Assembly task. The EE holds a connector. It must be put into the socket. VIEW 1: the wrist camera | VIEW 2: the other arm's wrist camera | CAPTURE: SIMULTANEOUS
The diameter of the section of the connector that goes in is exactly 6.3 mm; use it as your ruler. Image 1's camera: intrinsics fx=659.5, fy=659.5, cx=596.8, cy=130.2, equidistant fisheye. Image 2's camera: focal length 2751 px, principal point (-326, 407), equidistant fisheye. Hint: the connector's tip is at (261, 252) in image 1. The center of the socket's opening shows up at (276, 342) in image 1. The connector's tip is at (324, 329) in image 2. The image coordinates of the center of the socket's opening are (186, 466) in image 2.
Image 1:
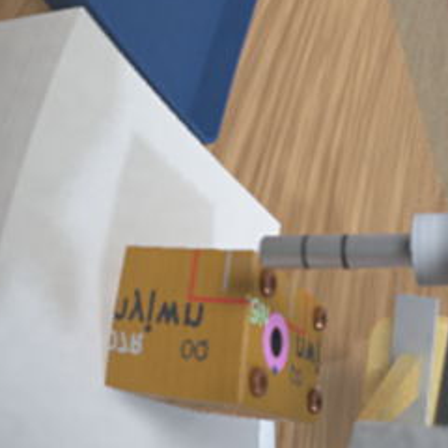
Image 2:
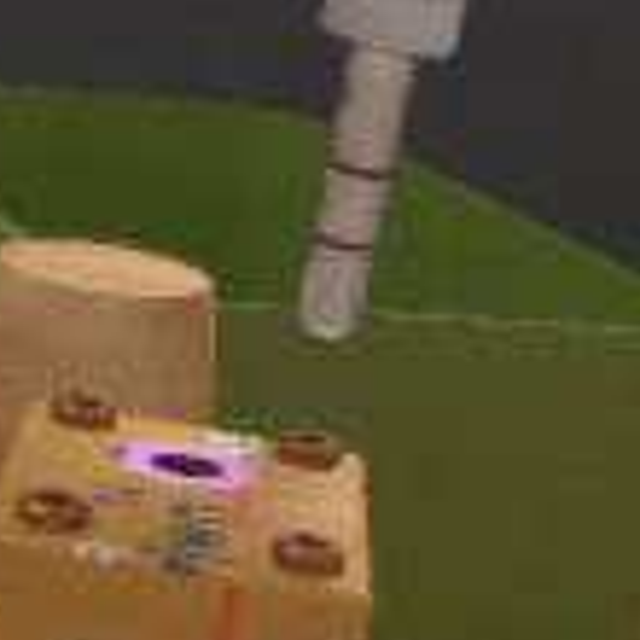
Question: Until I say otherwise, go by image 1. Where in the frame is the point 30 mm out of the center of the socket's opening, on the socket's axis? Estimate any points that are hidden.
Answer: (405, 347)
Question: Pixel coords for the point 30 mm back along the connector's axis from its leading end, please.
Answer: (417, 250)
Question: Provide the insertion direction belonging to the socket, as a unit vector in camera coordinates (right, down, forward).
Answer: [-1.00, 0.03, -0.05]
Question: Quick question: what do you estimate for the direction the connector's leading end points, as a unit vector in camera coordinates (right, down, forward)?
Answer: [-0.99, 0.04, -0.13]
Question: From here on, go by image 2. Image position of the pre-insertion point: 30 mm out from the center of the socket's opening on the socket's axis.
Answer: (239, 140)
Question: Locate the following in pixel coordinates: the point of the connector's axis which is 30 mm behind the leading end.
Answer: (387, 35)
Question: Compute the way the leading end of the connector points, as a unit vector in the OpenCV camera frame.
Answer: [-0.13, 0.93, 0.36]
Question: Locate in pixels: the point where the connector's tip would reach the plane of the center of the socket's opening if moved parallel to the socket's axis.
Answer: (310, 408)
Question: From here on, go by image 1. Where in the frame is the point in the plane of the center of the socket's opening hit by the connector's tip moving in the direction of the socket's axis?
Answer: (224, 251)
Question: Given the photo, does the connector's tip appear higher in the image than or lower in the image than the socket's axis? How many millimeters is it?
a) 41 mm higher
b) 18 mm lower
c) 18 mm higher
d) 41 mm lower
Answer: c
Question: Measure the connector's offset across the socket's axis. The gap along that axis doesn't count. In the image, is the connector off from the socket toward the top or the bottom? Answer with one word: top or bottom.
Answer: top
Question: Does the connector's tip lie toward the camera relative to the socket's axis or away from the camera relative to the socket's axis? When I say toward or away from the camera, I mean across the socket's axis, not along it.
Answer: toward
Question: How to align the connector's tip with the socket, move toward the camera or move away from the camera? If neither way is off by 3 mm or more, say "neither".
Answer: away
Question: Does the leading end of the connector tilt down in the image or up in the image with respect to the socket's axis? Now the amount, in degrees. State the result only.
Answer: down, 1°
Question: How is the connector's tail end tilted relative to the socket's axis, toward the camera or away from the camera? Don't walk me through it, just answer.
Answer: away
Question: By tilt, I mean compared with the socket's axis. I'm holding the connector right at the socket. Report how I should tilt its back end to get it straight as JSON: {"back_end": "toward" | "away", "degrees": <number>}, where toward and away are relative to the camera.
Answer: {"back_end": "toward", "degrees": 4}
